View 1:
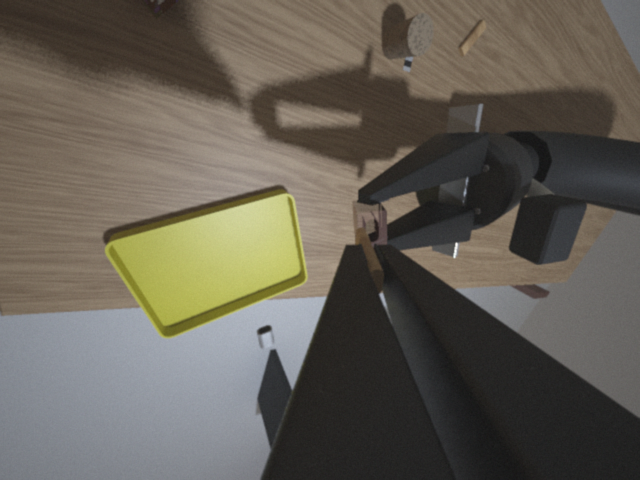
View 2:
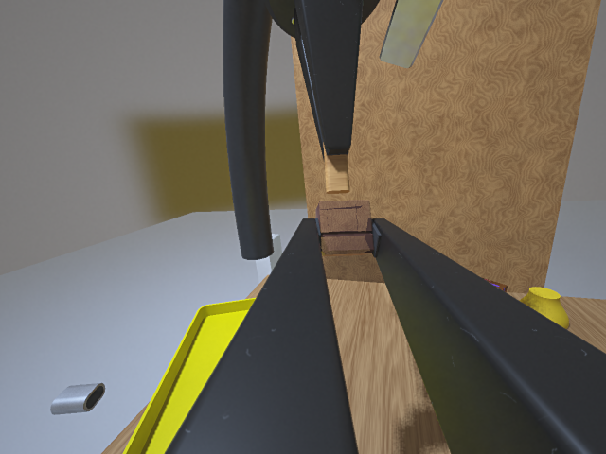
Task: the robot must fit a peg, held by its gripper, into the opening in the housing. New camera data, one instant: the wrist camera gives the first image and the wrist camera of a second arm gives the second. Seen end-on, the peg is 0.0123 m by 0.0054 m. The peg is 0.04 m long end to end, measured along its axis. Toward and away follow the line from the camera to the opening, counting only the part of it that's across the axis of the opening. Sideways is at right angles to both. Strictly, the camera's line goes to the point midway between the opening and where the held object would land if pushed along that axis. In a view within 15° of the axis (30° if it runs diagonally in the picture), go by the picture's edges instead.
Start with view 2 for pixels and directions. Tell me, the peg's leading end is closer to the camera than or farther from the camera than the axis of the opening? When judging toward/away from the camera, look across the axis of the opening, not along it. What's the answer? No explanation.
farther
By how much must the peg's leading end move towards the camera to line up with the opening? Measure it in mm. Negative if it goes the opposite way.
8.0
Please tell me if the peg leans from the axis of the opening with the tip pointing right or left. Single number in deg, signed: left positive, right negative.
0
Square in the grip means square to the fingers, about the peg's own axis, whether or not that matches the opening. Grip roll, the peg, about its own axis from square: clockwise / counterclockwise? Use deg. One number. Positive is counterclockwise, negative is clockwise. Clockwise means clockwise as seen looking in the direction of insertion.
0
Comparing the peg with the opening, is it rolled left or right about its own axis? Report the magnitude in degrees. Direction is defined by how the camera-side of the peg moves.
6° left
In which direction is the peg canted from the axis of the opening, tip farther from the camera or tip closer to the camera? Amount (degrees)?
0°
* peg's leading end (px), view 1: (360, 238)
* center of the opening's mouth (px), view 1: (372, 230)
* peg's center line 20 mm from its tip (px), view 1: (366, 256)
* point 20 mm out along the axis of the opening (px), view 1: (380, 247)
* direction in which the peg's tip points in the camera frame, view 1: [0.01, -0.43, 0.90]
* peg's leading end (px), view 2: (338, 192)
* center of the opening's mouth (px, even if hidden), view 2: (341, 205)
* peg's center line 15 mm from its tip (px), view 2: (336, 165)
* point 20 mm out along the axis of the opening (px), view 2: (338, 166)
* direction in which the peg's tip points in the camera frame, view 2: [0.03, 0.98, -0.19]
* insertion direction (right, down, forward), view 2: [0.04, 0.98, -0.19]
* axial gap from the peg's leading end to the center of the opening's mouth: 9.2 mm
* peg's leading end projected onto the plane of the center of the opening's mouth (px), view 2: (339, 209)
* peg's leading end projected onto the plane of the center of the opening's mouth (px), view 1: (357, 230)
